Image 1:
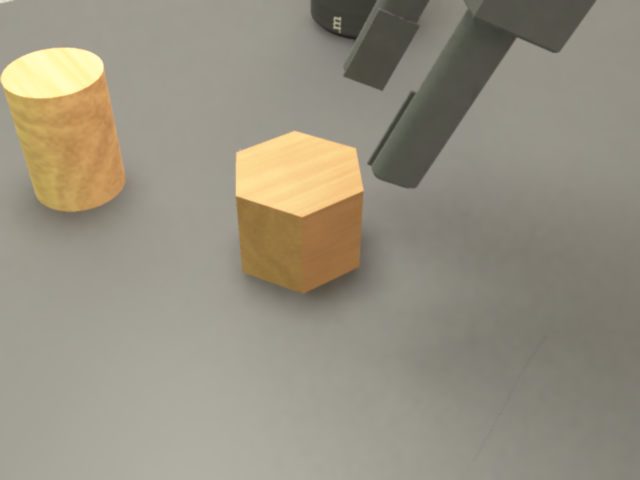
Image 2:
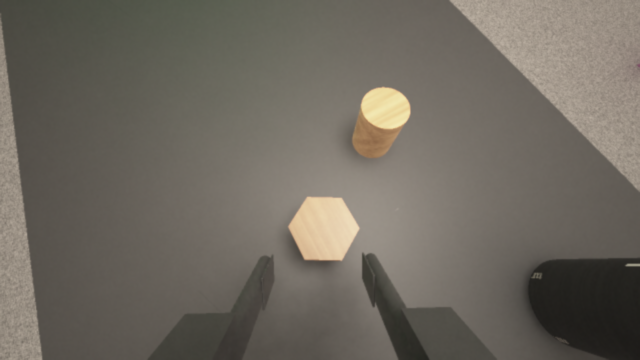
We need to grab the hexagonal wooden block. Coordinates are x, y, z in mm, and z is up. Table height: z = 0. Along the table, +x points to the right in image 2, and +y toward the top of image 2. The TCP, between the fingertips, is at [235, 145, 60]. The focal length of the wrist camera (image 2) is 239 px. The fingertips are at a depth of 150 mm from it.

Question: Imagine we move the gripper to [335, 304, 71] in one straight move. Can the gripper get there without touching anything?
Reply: Yes

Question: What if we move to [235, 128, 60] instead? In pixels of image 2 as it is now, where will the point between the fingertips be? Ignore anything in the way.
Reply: [318, 295]

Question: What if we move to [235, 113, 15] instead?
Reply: [317, 310]

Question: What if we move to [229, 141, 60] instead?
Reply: [308, 273]

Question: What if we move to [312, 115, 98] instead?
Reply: [492, 340]
